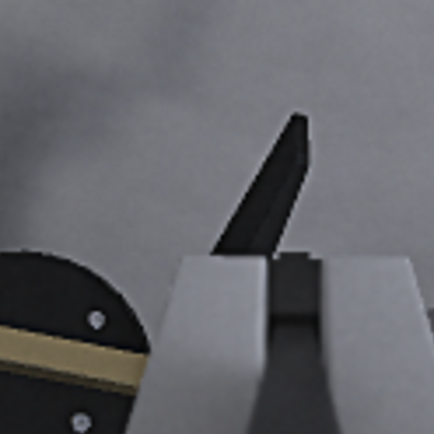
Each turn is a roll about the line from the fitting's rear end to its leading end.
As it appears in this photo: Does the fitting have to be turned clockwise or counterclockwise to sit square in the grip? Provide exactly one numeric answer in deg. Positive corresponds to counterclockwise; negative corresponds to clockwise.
0

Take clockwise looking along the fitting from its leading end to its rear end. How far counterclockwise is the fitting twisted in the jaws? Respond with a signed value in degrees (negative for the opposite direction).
0
